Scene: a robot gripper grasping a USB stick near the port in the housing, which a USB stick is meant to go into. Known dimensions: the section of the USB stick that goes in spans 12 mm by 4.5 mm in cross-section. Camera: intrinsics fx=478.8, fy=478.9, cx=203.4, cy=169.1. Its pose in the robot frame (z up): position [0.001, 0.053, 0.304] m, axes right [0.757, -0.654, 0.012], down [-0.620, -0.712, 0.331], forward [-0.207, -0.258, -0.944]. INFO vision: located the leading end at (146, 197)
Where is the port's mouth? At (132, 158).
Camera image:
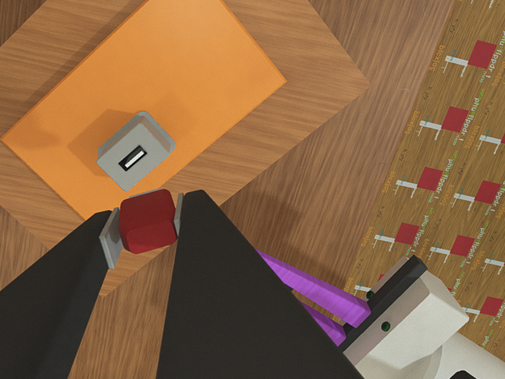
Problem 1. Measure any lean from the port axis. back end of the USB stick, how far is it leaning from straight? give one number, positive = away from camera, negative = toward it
-10°

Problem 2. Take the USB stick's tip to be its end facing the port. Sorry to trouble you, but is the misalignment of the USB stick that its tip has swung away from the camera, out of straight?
Yes

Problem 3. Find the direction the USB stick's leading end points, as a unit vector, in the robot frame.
[-0.19, -0.01, -0.98]

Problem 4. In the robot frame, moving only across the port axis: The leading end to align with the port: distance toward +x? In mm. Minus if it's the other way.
-2.8

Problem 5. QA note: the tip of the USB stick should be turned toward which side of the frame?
Right

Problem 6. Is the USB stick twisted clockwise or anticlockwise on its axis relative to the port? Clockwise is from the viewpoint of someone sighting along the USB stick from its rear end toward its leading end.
Clockwise

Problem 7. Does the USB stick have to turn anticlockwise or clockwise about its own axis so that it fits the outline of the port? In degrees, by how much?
Anticlockwise, 28°

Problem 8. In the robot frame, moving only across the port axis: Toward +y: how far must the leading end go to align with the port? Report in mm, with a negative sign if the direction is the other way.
9.7

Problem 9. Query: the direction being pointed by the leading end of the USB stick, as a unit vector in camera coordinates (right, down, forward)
[-0.15, -0.20, 0.97]

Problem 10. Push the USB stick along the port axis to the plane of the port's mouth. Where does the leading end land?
(153, 170)

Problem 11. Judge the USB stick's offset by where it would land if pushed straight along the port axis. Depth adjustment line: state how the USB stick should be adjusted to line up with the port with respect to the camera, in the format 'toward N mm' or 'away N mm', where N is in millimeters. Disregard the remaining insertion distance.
toward 2.3 mm

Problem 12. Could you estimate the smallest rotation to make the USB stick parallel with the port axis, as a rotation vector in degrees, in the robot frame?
[0, -11, 0]

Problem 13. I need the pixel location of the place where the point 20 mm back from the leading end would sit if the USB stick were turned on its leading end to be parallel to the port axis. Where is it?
(140, 221)

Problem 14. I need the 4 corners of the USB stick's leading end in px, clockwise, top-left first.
(128, 196), (160, 187), (164, 198), (132, 207)

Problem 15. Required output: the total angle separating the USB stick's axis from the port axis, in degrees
11°
